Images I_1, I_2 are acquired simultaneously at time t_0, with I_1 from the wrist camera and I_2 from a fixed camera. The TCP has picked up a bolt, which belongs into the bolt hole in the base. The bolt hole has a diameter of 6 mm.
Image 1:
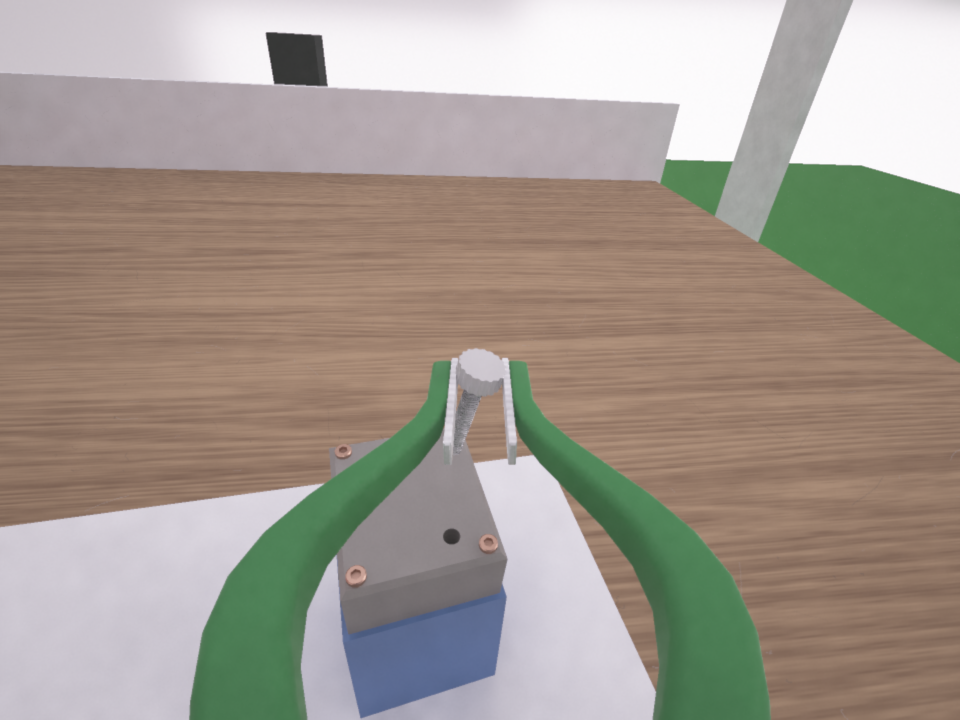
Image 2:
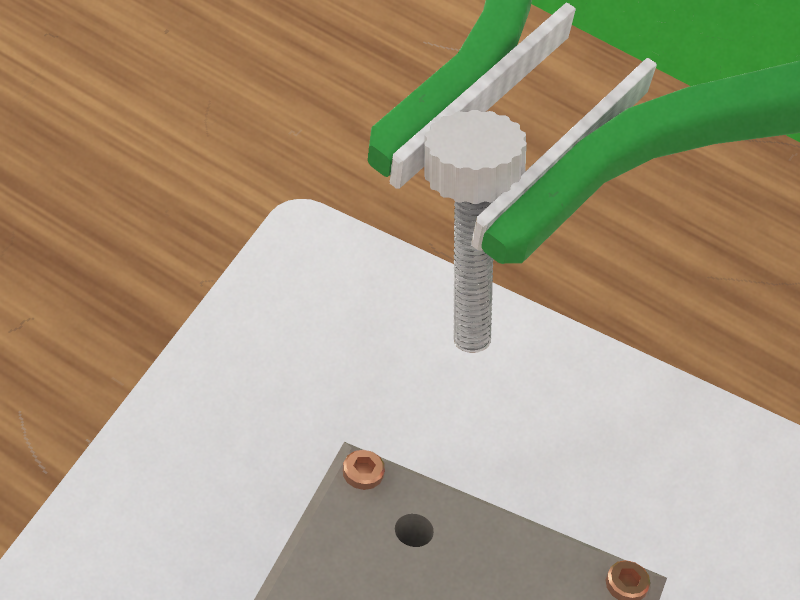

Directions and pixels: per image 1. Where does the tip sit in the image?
(452, 449)

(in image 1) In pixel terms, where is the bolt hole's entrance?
(451, 536)

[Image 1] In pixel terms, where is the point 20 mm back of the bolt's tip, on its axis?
(470, 399)

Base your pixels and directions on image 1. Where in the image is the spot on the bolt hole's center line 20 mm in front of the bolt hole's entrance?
(454, 503)

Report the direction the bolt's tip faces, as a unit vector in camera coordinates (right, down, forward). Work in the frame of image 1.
[-0.26, 0.75, 0.61]

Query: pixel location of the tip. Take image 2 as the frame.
(472, 341)

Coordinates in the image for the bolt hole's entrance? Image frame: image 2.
(414, 530)

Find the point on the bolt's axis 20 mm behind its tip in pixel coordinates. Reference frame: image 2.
(474, 221)

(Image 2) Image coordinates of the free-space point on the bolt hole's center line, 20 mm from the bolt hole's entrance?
(433, 452)

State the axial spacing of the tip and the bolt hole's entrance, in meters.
0.0463

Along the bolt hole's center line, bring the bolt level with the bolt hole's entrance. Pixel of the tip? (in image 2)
(422, 536)

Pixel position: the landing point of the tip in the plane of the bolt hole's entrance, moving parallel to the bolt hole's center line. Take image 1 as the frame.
(446, 536)

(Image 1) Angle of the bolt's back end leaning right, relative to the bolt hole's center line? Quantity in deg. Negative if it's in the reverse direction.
10.8

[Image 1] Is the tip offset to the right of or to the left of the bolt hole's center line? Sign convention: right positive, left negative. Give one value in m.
-0.0016

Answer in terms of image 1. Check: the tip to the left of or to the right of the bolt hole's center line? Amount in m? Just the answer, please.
0.0016 m left

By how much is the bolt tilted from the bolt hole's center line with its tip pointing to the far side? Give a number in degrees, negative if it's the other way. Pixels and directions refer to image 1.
-0.5

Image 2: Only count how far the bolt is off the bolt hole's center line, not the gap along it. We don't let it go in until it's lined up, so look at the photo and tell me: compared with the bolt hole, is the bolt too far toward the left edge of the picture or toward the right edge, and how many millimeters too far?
Toward the right edge, 1.5 mm

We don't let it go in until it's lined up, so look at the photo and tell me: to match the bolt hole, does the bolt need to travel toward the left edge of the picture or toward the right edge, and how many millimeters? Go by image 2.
Toward the left edge, 1.5 mm

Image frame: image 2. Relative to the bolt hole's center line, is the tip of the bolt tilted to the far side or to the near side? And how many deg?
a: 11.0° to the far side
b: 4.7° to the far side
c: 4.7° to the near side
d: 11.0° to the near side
c

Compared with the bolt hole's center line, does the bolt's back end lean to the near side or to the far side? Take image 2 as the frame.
Far side
